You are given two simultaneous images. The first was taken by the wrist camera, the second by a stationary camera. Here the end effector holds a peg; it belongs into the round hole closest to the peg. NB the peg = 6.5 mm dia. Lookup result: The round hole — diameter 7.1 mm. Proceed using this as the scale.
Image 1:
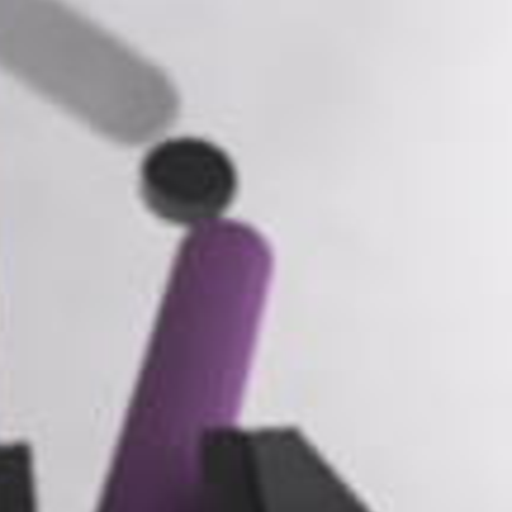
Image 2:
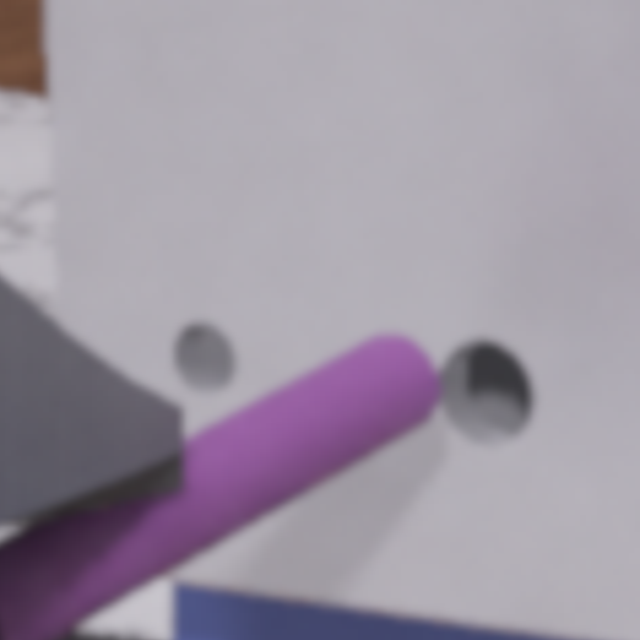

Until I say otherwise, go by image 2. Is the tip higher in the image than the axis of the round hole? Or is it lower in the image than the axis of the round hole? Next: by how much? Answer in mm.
Higher, 3 mm

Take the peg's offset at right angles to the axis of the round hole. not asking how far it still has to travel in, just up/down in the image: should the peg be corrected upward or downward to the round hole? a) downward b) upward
a

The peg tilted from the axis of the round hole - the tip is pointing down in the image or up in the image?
Up

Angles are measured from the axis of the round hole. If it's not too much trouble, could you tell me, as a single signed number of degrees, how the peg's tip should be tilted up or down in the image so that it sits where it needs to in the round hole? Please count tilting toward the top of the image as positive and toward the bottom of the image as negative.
-5°

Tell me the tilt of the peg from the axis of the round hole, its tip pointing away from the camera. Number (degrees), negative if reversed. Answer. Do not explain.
-2

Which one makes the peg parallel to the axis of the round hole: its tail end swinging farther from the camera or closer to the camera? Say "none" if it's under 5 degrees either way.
none

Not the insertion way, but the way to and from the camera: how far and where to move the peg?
1 mm farther from the camera

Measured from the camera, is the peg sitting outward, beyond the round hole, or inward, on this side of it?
Inward

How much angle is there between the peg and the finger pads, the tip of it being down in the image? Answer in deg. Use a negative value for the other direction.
-12
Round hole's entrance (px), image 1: [187, 181]
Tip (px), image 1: [224, 260]
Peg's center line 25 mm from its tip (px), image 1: [166, 476]
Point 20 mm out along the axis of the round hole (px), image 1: [167, 326]
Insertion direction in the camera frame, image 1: [0.18, -0.51, 0.84]
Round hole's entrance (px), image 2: [485, 393]
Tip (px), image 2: [396, 381]
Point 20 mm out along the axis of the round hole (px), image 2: [323, 460]
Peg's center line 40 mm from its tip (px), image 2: [30, 588]
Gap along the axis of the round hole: 11 mm
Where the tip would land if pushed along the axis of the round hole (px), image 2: [486, 346]
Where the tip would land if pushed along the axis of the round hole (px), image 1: [232, 182]
